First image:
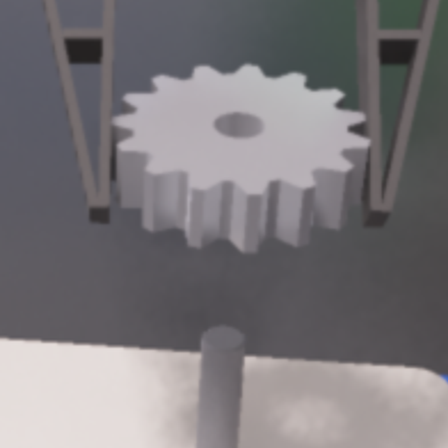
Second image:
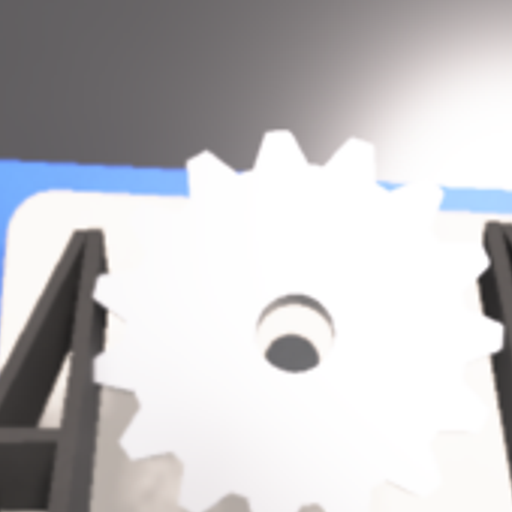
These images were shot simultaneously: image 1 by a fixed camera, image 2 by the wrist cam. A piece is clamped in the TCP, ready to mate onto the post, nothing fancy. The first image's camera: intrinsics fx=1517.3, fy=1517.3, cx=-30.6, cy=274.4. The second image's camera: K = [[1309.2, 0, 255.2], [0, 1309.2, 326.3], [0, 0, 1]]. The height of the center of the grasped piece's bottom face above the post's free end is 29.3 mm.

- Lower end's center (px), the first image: [235, 181]
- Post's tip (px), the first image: [223, 337]
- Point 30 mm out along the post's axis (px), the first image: [234, 179]
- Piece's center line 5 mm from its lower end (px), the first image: [237, 153]
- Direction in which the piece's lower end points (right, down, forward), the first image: [0.04, 0.81, 0.58]
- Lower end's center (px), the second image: [294, 343]
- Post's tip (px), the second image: [291, 361]
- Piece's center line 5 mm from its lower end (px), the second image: [294, 338]
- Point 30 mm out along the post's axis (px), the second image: [296, 337]
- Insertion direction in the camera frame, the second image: [0.01, 0.11, 0.99]
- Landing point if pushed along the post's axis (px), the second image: [290, 366]
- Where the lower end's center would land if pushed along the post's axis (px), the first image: [225, 335]

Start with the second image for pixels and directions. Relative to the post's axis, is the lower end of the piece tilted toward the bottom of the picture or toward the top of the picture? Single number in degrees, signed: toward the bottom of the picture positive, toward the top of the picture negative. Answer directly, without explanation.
1

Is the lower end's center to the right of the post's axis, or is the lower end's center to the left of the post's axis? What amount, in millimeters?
Left, 0.2 mm

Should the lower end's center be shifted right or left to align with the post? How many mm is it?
Right, 0.2 mm
